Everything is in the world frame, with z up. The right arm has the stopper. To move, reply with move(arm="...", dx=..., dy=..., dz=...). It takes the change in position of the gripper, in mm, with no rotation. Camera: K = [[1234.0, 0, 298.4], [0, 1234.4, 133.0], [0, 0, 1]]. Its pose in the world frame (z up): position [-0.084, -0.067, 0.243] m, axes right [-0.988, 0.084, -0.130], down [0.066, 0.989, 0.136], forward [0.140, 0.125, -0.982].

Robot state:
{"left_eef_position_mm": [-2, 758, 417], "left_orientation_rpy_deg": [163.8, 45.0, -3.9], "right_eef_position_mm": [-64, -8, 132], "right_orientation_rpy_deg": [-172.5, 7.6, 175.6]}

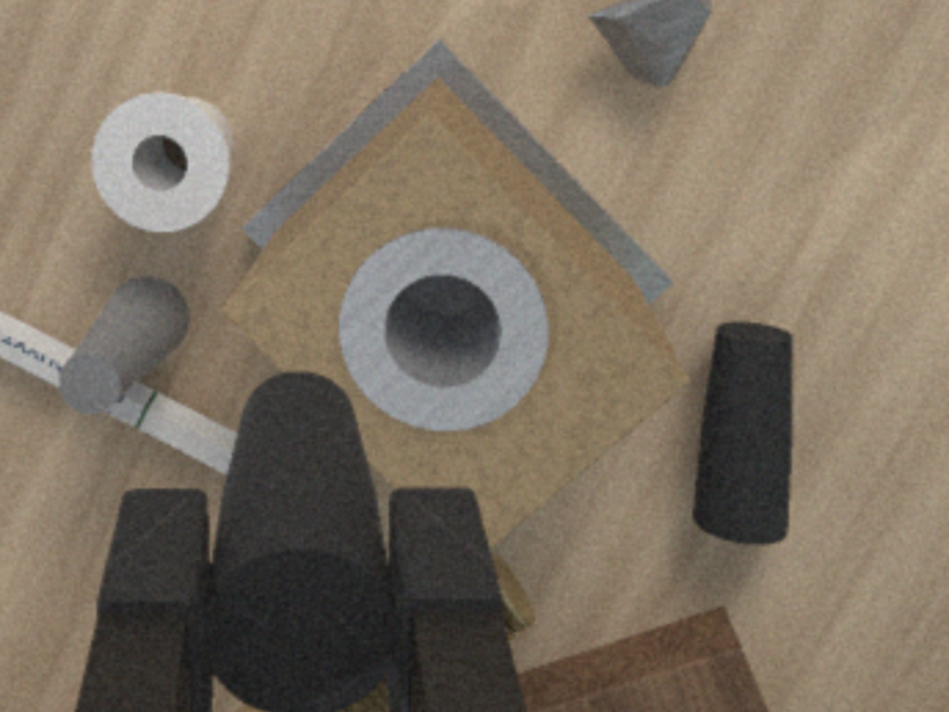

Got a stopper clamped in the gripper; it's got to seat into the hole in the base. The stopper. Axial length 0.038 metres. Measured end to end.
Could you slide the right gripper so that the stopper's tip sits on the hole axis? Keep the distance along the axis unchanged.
move(arm="right", dx=-16, dy=1, dz=0)
